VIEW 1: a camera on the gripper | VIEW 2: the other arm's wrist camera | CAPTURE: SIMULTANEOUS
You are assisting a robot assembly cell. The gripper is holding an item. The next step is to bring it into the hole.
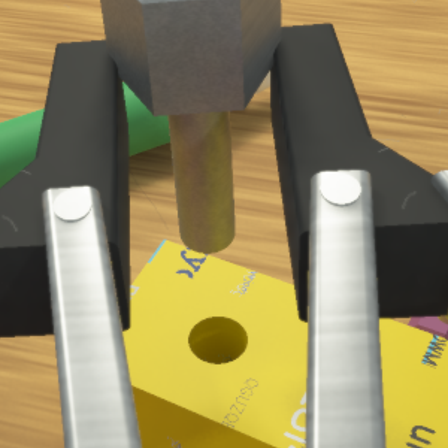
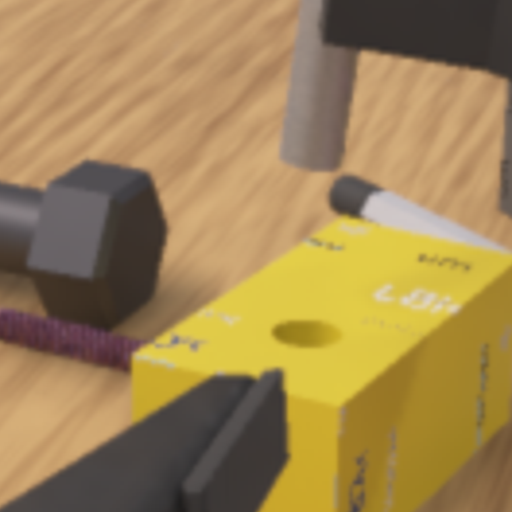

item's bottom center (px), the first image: (207, 231)
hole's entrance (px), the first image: (218, 339)
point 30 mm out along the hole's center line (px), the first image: (208, 216)
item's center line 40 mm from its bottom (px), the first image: (194, 49)
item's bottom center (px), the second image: (310, 160)
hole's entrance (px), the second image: (306, 333)
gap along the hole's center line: 26 mm
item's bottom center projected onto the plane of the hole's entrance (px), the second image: (303, 334)
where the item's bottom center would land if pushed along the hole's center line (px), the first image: (216, 337)
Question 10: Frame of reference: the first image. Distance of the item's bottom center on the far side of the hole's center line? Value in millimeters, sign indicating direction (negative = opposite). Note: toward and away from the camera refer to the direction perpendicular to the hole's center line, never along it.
0
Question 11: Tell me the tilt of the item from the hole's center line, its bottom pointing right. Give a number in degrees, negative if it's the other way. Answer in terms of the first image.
-0.3
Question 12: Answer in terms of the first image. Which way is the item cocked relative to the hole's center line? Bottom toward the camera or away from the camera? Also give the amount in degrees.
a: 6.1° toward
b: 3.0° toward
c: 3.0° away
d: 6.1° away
d
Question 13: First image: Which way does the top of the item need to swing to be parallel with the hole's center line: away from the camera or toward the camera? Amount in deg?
away, 6.1°
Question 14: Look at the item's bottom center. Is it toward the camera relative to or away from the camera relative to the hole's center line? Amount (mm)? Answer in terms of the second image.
0 mm
